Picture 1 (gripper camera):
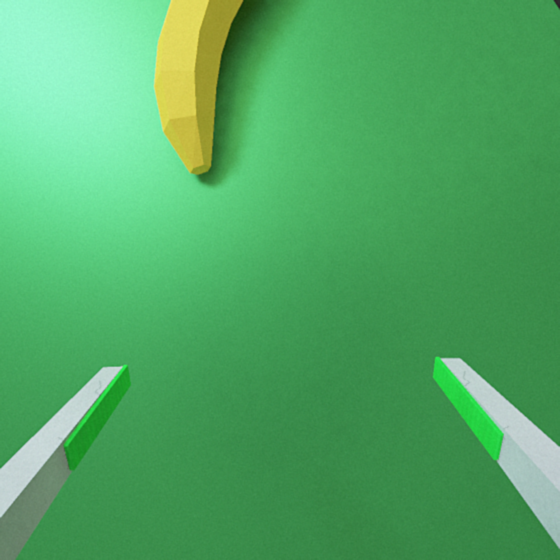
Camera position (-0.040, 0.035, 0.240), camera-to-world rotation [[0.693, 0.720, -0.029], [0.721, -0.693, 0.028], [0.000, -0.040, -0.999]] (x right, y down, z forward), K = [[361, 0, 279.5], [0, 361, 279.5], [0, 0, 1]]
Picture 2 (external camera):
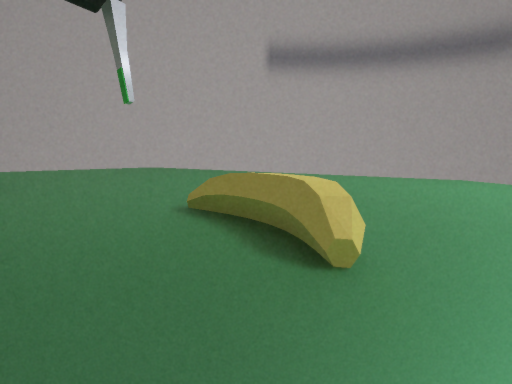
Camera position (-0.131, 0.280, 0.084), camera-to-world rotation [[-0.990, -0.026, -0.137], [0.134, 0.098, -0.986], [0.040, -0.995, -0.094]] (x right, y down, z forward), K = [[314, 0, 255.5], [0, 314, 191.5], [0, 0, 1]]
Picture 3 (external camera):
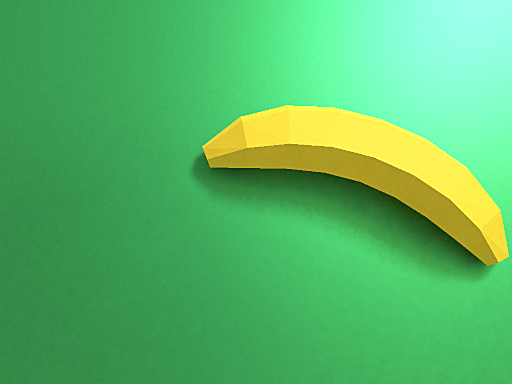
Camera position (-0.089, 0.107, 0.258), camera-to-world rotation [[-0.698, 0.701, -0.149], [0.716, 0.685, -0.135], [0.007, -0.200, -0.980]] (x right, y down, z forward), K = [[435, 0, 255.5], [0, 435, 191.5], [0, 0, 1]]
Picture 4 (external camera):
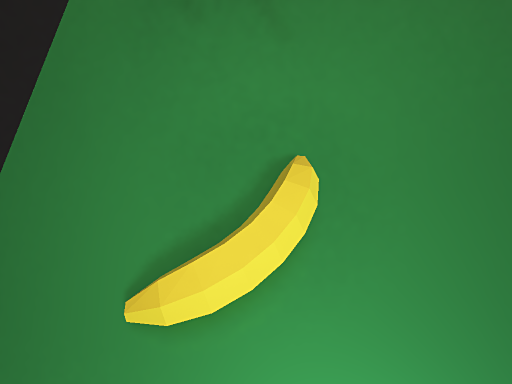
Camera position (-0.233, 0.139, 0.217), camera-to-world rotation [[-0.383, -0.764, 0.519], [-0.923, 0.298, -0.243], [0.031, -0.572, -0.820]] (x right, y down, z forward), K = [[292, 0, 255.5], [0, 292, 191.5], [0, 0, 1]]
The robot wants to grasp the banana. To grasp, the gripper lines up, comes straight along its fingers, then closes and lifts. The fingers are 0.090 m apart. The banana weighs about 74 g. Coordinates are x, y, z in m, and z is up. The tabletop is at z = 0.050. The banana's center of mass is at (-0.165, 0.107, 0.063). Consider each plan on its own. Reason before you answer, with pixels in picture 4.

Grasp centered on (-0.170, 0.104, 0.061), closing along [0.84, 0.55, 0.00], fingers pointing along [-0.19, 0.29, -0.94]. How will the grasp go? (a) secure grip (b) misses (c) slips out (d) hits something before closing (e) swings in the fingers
Open fingertips: (201, 206) and (332, 289)
Their height above the table: 0.011 m
Way in: clear.
The fingers overlap it by 0.019 m from their tips.
Width at the pads: 0.032 m
Once gripped, the pads press on it about 10° from head-on.
Weight: about 74 g
Center of mass: (253, 237)
The pads can hold that.
Answer: a

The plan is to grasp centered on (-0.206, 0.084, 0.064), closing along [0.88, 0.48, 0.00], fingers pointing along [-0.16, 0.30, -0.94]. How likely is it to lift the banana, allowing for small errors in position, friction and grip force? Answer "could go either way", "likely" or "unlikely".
Open fingertips: (256, 238) and (405, 350)
Their height above the table: 0.014 m
Way in: a finger hits the banana at (265, 216).
Answer: unlikely

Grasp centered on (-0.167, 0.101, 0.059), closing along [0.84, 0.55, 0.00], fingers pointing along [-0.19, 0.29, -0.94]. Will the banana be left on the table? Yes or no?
Open fingertips: (204, 202) and (332, 283)
Their height above the table: 0.009 m
Way in: clear.
The fingers overlap it by 0.021 m from their tips.
Width at the pads: 0.032 m
Once gripped, the pads press on it head-on.
Weight: about 74 g
Center of mass: (253, 237)
The pads can hold that.
Answer: No
